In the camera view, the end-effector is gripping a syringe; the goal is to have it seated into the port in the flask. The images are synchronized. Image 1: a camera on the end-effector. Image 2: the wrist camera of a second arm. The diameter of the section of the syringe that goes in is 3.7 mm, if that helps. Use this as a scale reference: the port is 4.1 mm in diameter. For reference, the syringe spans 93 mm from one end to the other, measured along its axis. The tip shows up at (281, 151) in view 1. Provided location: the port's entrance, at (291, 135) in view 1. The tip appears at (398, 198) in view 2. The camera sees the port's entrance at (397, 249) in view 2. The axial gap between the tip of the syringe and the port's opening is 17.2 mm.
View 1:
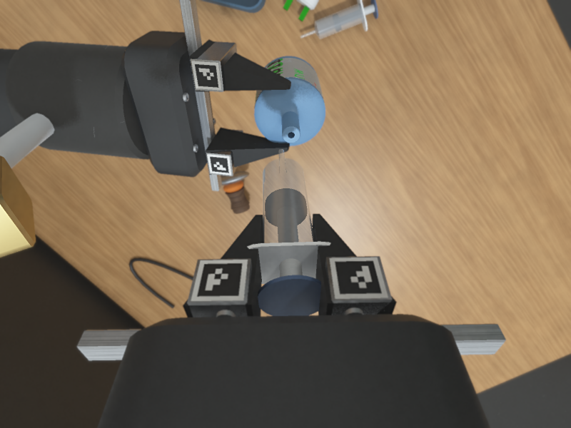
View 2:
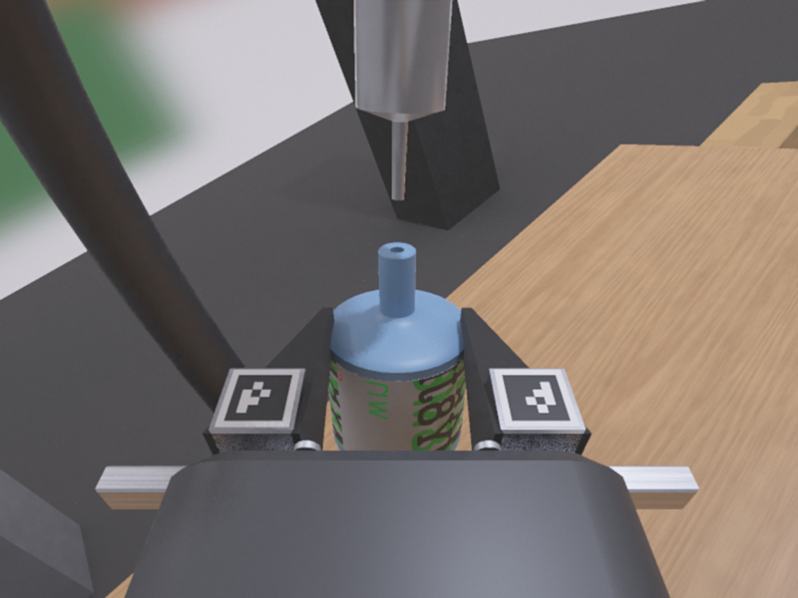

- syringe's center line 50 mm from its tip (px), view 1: (286, 214)
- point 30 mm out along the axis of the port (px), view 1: (293, 164)
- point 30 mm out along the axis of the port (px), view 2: (397, 142)
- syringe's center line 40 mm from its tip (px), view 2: (402, 17)
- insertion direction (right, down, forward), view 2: [0.00, 0.86, 0.51]
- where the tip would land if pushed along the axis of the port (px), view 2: (398, 258)
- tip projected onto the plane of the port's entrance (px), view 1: (281, 135)
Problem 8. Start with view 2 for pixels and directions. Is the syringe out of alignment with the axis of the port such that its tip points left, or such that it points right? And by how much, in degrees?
left, 1 degree
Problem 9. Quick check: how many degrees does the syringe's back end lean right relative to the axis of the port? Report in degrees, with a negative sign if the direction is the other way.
+1
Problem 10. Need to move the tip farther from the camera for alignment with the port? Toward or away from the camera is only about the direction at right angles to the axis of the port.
yes
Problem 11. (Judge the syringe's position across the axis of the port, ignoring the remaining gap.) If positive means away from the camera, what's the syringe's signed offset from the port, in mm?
-6.0 mm
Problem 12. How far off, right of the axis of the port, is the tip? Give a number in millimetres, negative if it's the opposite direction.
+0.3
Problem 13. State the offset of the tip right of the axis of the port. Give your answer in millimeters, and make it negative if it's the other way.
+0.3
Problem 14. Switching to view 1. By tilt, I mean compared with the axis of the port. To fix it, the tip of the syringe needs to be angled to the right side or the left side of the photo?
It needs to be angled to the right side.
